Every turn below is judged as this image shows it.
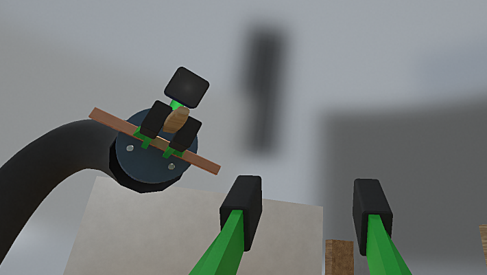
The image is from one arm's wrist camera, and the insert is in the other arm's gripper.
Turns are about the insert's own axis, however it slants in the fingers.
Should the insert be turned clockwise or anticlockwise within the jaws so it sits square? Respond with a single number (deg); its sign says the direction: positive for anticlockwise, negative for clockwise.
-15
